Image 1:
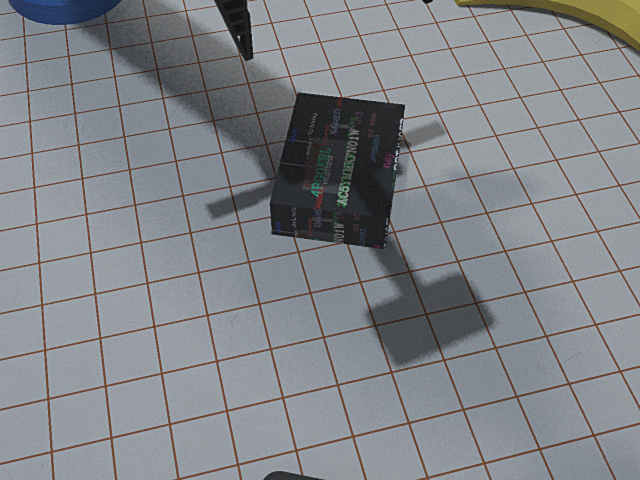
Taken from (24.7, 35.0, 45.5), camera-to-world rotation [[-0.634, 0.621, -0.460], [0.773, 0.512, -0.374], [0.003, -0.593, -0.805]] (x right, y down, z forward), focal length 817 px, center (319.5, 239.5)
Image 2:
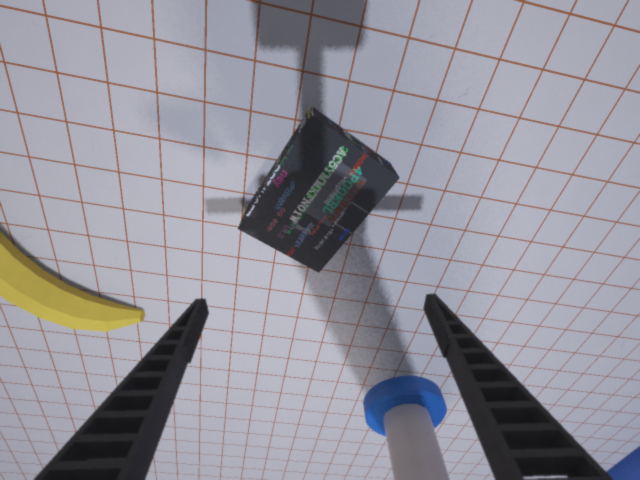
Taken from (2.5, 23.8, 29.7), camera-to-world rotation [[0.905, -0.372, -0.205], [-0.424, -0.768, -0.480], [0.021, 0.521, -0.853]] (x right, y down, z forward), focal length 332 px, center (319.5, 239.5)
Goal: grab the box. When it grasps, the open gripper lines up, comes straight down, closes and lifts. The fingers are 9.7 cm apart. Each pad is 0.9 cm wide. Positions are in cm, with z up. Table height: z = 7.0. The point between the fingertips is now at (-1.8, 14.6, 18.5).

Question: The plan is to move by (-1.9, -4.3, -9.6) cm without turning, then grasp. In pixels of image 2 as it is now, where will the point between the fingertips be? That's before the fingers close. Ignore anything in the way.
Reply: (316, 263)

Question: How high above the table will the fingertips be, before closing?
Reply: 1.9 cm

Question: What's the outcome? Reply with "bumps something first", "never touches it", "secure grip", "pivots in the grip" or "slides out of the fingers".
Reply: slides out of the fingers

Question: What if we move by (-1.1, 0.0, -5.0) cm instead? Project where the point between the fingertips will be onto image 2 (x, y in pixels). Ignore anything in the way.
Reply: (298, 250)

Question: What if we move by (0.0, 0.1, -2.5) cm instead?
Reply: (315, 268)
